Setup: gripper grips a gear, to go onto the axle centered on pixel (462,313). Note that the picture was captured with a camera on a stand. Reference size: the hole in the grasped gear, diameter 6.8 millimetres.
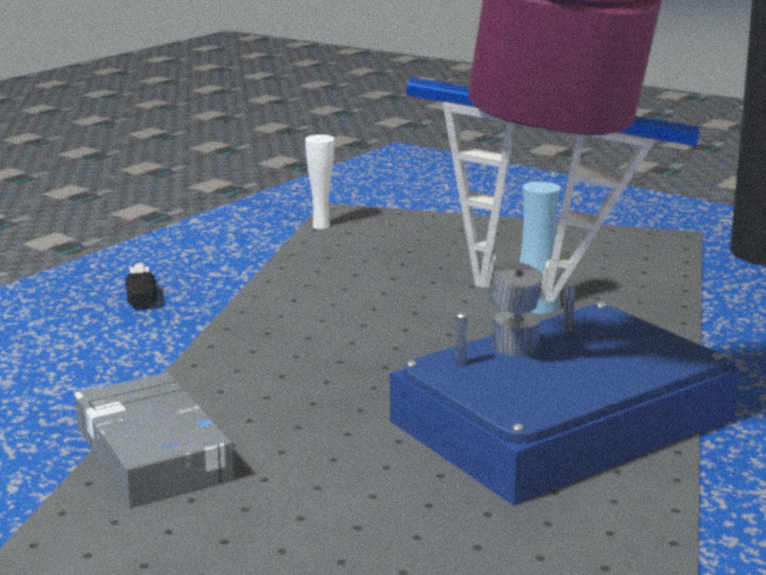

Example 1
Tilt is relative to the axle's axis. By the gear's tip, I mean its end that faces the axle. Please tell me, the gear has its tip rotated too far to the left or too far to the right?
Too far to the left.

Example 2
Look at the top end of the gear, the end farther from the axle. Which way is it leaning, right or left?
Right

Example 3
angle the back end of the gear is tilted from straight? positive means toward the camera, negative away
+8.2°

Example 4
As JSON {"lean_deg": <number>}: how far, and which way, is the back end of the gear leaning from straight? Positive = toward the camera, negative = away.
{"lean_deg": 8.2}

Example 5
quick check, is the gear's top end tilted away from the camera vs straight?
no

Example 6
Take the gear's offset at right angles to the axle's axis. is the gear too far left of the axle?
no

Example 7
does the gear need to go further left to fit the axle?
yes

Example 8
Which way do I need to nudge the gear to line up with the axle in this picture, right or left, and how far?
Left, 23 mm

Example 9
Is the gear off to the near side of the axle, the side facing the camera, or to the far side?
far

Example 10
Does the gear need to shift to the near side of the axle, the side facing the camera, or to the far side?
near
